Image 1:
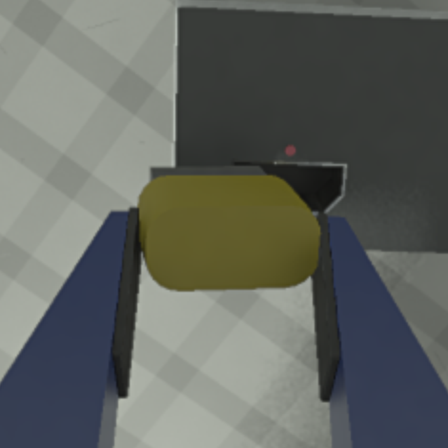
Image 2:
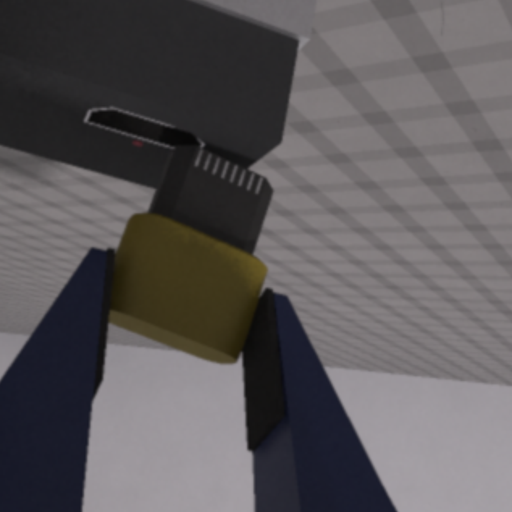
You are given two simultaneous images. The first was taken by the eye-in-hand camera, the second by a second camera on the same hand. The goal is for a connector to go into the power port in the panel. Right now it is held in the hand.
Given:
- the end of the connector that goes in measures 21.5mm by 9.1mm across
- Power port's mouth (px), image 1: (287, 187)
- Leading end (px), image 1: (204, 188)
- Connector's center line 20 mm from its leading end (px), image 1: (219, 218)
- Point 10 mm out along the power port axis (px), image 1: (292, 199)
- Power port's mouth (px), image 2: (146, 129)
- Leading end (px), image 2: (224, 169)
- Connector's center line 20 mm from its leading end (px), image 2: (192, 260)
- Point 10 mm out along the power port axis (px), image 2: (136, 178)
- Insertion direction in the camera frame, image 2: [0.18, -0.97, 0.17]
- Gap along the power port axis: 3.2 mm
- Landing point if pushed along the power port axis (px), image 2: (227, 153)
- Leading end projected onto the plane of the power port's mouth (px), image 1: (204, 185)

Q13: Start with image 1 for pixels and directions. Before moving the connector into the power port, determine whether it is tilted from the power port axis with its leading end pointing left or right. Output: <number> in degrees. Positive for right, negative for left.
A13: -9

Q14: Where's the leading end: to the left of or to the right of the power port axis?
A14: Left

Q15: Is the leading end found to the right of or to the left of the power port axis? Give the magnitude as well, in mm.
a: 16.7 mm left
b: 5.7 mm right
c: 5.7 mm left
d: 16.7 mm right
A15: a

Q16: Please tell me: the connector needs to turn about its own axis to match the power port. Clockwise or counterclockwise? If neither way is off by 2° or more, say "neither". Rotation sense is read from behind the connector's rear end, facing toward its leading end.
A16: neither

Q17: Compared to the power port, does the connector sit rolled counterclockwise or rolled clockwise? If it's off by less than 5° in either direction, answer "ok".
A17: ok

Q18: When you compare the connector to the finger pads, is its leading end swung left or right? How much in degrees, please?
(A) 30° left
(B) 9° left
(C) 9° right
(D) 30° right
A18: B

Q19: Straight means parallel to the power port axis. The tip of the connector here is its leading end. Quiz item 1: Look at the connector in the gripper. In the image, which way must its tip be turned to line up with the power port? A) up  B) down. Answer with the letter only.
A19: B

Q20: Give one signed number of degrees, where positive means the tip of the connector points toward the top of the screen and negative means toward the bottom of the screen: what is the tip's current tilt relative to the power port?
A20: 2

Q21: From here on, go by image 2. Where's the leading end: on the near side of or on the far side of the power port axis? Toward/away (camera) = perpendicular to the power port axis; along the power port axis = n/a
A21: Far side

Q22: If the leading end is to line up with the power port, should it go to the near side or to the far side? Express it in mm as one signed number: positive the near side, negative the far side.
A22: +3.6
